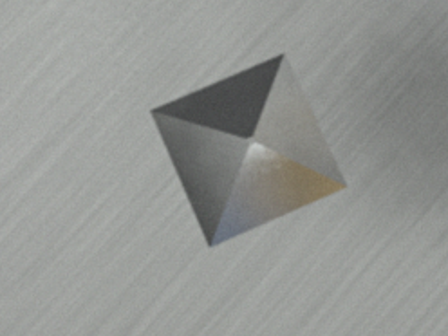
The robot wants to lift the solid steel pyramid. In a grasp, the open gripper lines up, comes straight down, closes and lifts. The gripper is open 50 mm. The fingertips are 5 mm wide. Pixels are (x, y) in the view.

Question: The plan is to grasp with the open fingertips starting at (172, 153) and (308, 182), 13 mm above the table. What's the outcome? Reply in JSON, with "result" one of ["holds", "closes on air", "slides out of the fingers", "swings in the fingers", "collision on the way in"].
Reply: {"result": "slides out of the fingers"}
